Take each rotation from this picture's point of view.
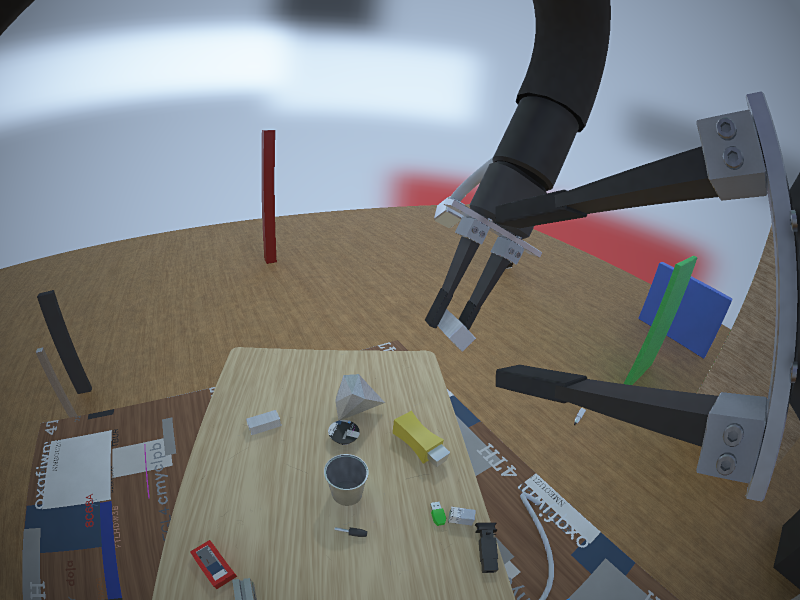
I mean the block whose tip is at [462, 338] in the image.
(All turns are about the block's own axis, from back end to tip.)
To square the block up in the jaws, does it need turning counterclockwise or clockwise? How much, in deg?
Counterclockwise, 21°
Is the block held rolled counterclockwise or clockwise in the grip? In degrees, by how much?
Clockwise, 21°
